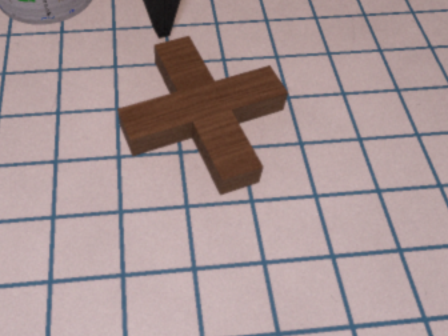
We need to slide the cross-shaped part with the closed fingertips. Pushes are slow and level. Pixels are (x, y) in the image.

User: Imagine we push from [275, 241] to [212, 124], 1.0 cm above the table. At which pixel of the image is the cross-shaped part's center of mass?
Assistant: [203, 109]

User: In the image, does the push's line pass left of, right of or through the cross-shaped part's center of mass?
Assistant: Through it

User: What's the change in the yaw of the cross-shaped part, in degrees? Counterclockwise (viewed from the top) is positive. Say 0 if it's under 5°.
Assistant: 0
